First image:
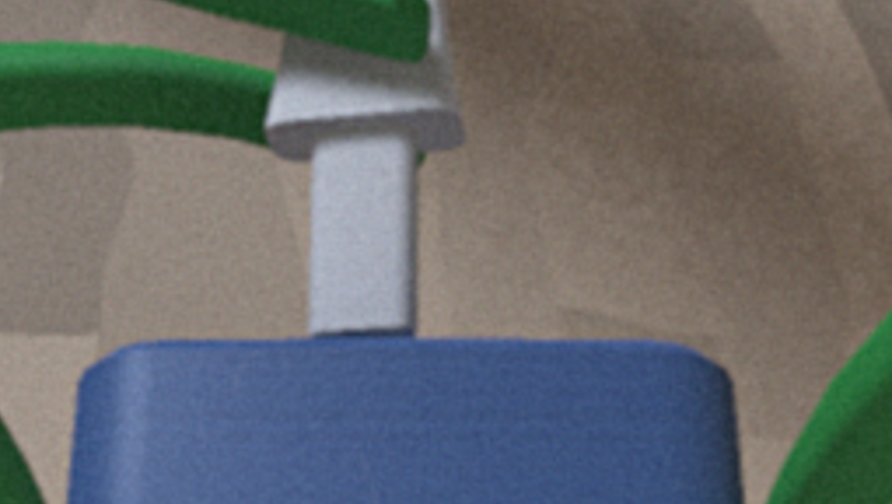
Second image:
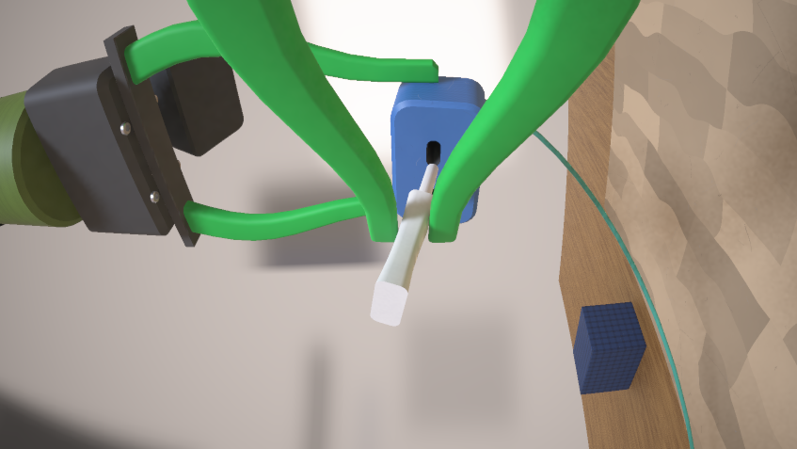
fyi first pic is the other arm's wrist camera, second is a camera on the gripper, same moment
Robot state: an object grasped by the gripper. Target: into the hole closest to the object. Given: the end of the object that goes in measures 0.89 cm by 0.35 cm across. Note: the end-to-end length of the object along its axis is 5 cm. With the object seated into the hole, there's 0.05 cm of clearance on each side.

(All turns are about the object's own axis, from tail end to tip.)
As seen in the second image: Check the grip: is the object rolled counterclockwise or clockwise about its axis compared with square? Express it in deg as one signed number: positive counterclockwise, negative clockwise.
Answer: -9.4

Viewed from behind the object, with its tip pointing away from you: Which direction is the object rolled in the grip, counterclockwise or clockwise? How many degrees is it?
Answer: 9.4° clockwise

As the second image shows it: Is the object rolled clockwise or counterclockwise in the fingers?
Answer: clockwise
